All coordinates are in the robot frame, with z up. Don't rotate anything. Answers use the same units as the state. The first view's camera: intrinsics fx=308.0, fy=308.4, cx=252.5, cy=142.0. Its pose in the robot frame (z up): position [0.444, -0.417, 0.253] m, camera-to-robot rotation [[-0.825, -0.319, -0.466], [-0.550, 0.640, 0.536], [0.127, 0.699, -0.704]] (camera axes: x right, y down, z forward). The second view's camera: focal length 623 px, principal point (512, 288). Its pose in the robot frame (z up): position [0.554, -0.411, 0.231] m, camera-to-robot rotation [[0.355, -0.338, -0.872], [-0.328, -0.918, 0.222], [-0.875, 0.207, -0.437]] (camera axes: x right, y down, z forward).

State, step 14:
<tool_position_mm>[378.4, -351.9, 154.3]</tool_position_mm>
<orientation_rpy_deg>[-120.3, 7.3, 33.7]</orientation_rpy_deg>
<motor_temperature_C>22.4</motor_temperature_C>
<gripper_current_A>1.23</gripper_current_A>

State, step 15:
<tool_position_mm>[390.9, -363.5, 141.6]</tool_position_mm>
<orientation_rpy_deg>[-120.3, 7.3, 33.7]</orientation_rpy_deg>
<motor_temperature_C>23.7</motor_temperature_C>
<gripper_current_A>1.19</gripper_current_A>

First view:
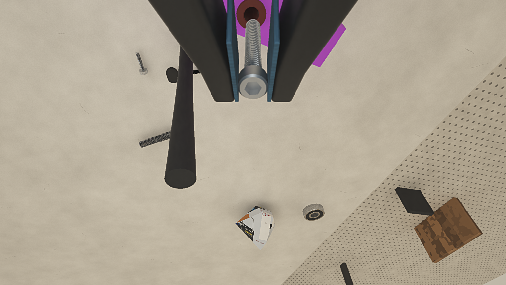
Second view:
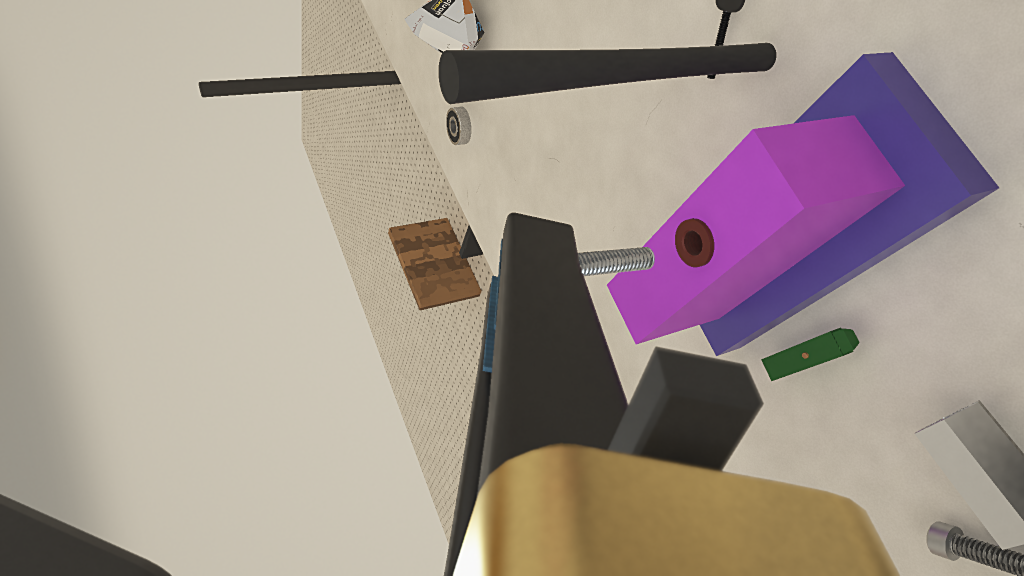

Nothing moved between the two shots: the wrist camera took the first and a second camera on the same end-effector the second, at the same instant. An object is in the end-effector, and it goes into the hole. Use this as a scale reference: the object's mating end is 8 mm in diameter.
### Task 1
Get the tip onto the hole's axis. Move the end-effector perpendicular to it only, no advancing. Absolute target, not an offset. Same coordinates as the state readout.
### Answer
[386.1, -360.8, 141.6]

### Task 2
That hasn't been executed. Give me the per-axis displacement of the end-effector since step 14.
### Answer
[12.5, -11.6, -12.7]

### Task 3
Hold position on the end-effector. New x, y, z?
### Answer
[390.9, -363.5, 141.6]
